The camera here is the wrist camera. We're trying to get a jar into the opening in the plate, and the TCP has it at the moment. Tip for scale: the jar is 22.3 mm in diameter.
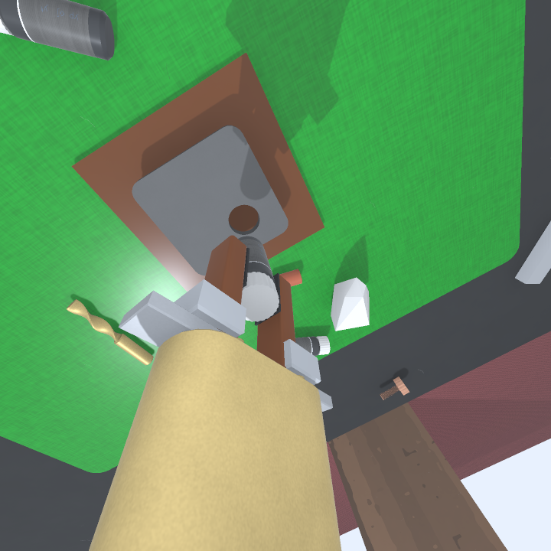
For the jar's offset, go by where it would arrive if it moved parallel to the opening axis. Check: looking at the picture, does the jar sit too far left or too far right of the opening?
Too far left

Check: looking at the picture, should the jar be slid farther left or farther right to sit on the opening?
Farther right

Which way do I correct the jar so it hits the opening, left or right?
right

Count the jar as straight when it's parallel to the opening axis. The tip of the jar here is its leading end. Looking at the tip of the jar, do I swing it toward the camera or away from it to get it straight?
Toward

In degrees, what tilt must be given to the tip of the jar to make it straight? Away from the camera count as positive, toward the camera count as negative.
-2°

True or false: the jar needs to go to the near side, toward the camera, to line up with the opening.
True

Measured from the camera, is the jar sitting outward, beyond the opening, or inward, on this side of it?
Outward

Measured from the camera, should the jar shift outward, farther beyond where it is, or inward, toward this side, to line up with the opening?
Inward

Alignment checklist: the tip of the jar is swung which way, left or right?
right

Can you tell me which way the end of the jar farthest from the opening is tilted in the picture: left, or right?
Left

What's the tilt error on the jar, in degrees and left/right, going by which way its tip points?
2° right
